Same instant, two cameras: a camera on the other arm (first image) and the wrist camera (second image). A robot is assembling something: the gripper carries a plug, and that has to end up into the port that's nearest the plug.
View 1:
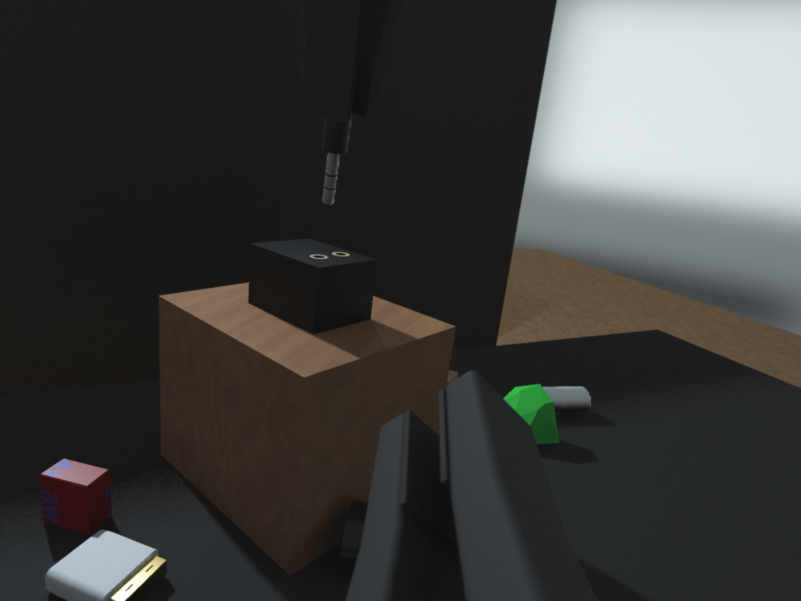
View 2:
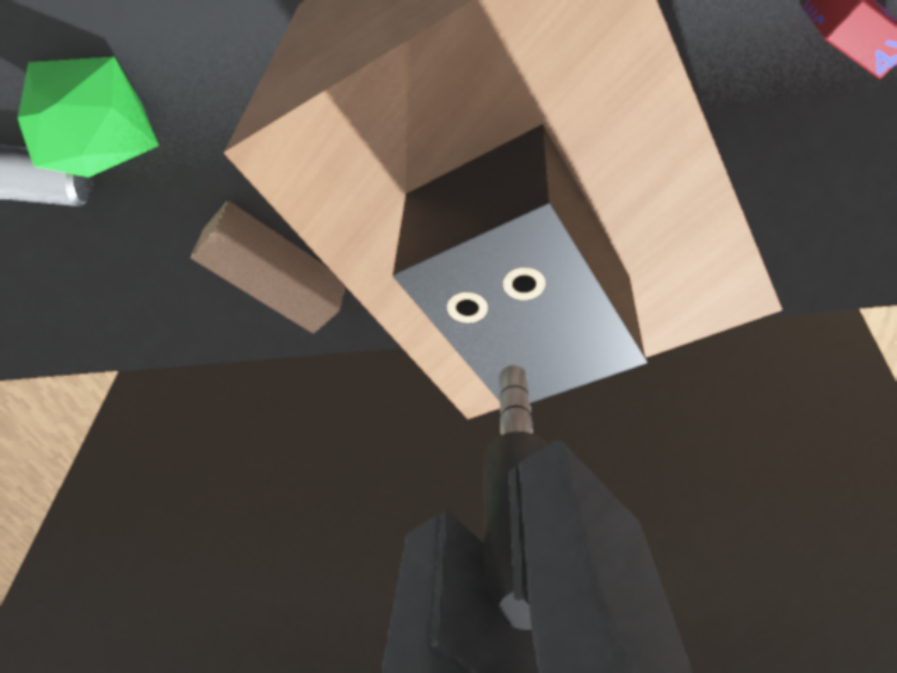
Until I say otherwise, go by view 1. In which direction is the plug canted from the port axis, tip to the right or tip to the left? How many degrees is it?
2° left
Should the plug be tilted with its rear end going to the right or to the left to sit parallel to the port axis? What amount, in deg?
2° left
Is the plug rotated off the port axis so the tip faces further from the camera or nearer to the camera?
further
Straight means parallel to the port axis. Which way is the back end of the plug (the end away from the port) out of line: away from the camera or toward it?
Toward it
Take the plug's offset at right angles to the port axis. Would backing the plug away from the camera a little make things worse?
Yes
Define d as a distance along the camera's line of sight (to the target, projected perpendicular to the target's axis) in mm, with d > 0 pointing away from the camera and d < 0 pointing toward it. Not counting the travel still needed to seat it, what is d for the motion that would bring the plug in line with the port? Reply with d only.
-2
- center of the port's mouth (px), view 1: (318, 256)
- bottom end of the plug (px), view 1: (327, 203)
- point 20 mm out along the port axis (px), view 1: (321, 221)
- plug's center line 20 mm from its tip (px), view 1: (332, 168)
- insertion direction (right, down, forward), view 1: [-0.11, 0.96, 0.27]
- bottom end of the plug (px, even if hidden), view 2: (513, 375)
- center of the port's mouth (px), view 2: (524, 283)
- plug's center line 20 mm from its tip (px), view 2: (516, 427)
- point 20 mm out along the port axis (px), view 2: (526, 339)
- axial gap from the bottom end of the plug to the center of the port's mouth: 30 mm
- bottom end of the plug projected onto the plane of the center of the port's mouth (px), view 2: (511, 287)
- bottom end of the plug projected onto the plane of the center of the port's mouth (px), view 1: (323, 256)
